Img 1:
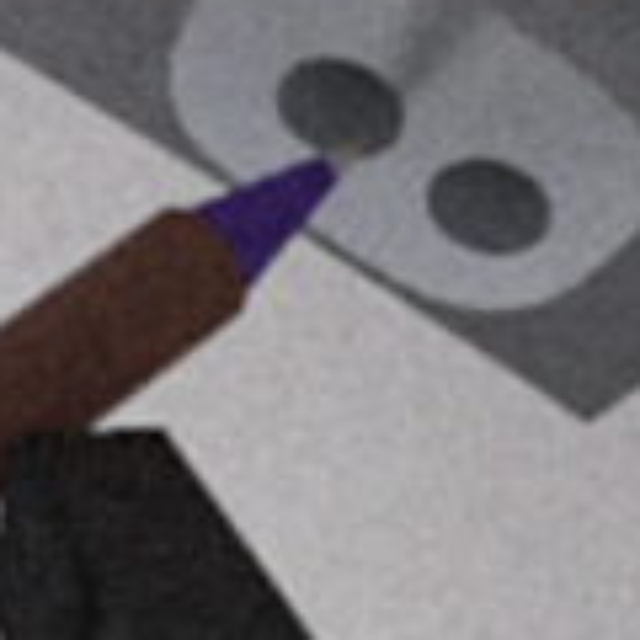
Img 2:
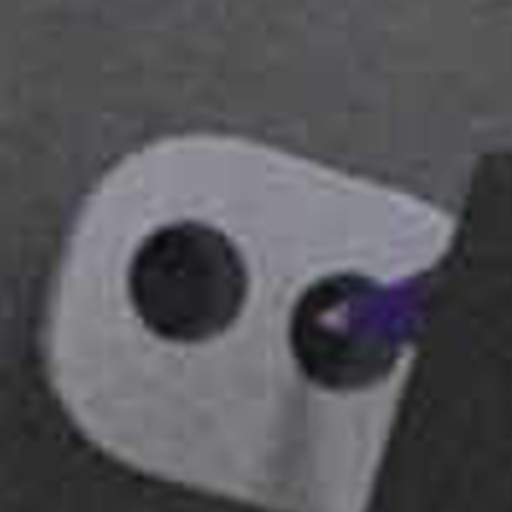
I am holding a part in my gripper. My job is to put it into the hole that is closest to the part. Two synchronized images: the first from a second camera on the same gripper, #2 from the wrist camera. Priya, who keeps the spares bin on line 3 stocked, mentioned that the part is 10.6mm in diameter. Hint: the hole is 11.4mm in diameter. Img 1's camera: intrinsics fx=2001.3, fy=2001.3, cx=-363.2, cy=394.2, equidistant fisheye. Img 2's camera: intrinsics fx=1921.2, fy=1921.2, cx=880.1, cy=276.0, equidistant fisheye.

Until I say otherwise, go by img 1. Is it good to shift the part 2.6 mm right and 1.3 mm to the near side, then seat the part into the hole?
No. That move goes the wrong way. Tilt the part's back end 28° right and 3° to the near side, pivoting on its leading end. Shift the part 2.6 mm left and 1.3 mm to the near side. Then guide it straight in.
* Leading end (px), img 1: x=361, y=143
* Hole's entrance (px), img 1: x=339, y=109
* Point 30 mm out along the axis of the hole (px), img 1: x=252, y=369
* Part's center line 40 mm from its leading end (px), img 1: x=18, y=395
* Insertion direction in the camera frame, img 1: [0.44, -0.74, 0.51]
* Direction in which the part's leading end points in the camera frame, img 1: [0.80, -0.53, 0.28]
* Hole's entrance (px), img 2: x=347, y=332
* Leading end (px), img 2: x=322, y=320
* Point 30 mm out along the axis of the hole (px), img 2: x=421, y=338
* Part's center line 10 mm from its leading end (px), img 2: x=391, y=313
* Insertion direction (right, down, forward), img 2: [-0.46, 0.01, 0.89]
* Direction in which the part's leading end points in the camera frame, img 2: [-0.82, 0.08, 0.57]
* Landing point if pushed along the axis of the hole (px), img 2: x=319, y=320
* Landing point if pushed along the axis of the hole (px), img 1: x=365, y=129

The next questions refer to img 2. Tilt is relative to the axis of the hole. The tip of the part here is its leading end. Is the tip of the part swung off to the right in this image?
No.

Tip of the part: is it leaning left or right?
Left.

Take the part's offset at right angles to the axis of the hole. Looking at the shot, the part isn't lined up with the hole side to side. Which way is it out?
Left
